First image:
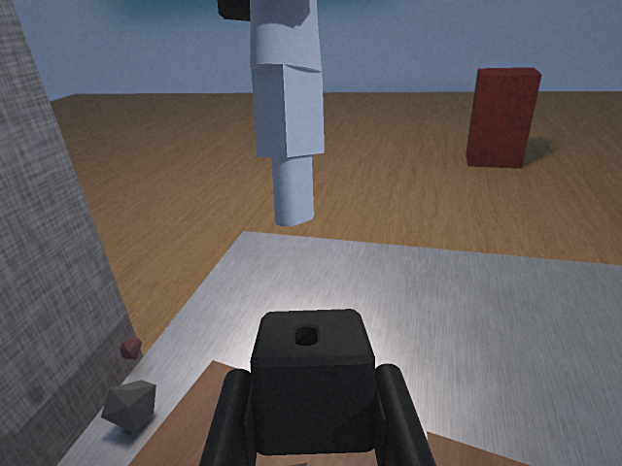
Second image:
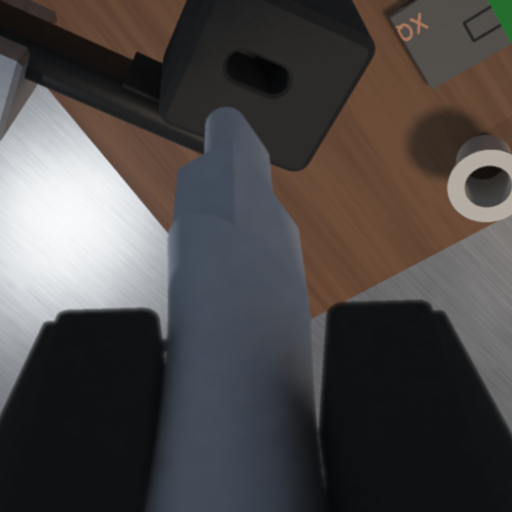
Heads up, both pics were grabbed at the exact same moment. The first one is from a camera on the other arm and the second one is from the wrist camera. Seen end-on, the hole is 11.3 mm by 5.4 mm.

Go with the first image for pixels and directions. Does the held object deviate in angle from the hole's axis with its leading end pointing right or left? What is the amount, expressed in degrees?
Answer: 0°
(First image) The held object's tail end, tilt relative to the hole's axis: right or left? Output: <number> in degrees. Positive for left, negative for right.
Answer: 0
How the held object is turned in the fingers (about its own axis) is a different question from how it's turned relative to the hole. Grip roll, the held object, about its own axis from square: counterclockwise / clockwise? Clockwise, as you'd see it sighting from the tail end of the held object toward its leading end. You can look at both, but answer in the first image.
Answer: Counterclockwise
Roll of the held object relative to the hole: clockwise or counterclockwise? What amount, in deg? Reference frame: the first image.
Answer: Clockwise, 32°
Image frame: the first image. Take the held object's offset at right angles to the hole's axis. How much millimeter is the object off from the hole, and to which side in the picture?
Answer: 2 mm to the left
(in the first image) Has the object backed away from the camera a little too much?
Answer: No
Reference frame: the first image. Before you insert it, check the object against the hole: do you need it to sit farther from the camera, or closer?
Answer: Farther
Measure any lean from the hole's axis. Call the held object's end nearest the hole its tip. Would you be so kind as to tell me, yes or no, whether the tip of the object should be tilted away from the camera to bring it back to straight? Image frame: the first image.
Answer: No
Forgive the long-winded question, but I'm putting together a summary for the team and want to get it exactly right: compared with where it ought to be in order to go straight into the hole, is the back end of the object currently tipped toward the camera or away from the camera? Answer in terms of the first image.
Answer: Toward
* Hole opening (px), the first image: (306, 334)
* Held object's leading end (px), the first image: (295, 221)
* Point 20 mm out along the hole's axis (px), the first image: (303, 255)
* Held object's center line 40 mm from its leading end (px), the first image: (286, 22)
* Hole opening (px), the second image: (258, 74)
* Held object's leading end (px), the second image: (238, 140)
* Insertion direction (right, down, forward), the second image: [-0.03, -0.63, 0.77]
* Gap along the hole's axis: 29 mm
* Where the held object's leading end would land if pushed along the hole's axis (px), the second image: (229, 52)
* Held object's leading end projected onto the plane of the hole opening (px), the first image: (300, 345)
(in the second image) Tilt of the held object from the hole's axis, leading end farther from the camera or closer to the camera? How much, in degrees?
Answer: Farther, 1°
